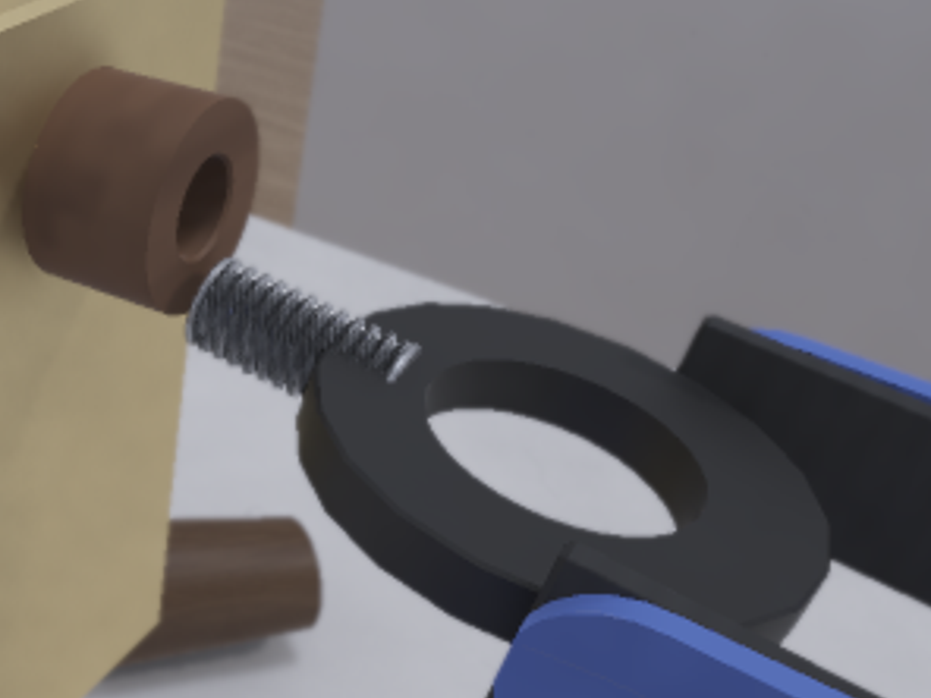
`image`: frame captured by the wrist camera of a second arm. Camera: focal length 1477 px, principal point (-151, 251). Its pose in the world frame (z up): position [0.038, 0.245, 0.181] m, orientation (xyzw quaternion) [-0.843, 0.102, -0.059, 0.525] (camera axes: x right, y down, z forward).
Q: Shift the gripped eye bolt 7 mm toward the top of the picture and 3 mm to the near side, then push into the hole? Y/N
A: No. Tilt the gripped eye bolt's tail end 8° toward the top of the picture and 6° to the near side, pivoting on its tip. Then make that move, and slide it straight in.
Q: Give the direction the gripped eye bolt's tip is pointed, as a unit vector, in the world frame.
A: [-0.60, 0.78, 0.17]
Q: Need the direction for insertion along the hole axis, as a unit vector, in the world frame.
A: [-0.58, 0.81, 0.00]
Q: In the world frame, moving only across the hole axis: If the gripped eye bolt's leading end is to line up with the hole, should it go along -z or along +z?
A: +z
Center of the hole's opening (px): (205, 208)
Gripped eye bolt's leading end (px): (208, 299)
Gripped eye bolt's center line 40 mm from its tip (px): (743, 562)
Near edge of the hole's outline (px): (184, 200)
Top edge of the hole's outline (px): (222, 157)
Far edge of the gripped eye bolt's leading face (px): (222, 302)
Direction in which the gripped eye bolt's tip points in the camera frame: [-0.77, -0.42, 0.49]
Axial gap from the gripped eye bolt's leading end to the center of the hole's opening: 1 mm
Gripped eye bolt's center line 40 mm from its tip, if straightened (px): (776, 489)
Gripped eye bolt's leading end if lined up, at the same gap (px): (221, 212)
